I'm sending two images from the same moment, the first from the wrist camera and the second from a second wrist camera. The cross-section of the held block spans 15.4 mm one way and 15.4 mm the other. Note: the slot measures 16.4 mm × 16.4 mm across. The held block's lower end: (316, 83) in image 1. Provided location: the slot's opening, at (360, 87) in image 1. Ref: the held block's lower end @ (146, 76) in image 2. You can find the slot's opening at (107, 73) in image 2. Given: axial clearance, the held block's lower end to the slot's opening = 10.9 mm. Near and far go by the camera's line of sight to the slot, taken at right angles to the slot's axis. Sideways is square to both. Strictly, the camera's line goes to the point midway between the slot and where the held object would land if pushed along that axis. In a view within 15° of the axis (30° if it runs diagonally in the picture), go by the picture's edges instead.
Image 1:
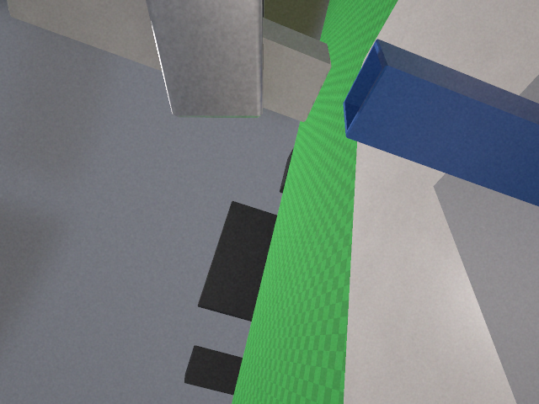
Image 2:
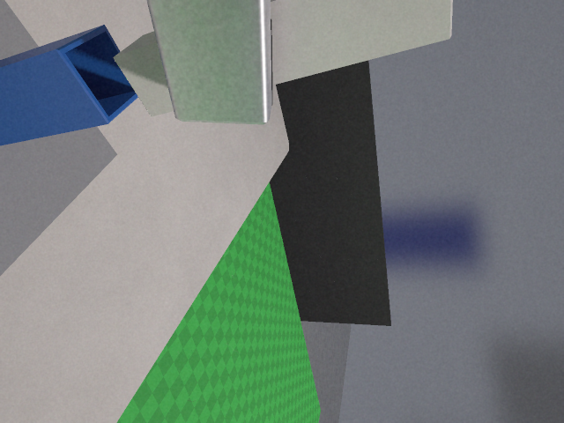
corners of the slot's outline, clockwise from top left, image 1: (374, 45), (382, 68), (347, 130), (344, 101)
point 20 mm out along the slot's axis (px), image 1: (287, 59)
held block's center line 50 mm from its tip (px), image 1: (120, 7)
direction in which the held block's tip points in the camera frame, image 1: [0.94, 0.29, 0.17]
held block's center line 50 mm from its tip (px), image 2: (336, 16)
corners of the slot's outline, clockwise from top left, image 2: (64, 53), (105, 31), (140, 89), (108, 116)
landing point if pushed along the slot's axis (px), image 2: (114, 84)
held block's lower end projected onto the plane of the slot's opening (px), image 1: (355, 97)
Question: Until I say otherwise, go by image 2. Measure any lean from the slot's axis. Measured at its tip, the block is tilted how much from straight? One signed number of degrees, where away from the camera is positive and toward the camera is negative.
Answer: -2.5°
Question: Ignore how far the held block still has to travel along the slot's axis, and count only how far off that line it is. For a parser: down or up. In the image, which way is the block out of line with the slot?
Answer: down
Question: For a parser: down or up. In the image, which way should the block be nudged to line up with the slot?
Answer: up
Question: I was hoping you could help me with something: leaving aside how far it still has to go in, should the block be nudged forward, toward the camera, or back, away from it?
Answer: forward
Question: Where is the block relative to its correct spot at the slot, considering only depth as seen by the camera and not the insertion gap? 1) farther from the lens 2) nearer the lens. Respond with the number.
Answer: 1
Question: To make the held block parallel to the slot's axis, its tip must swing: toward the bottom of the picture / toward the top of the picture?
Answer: up
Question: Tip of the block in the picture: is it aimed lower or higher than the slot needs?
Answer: lower
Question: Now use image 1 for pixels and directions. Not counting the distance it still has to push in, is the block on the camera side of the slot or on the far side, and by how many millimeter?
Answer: On the far side, 1.0 mm.
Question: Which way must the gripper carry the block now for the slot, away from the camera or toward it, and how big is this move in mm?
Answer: Toward the camera, 1.0 mm.
